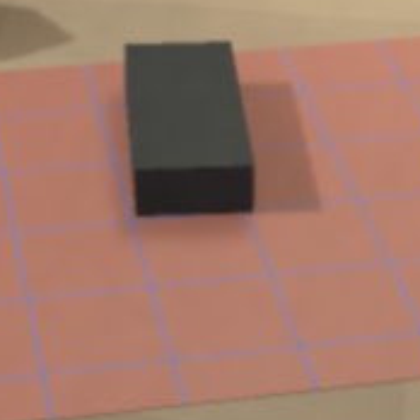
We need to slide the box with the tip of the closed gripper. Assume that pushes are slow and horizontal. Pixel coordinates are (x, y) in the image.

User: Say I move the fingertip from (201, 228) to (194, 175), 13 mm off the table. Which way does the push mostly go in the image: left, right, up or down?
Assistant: up

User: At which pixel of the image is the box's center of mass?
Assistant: (185, 124)

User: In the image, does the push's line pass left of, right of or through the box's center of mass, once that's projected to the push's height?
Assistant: Through it

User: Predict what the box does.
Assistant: It slides along with almost no turn.
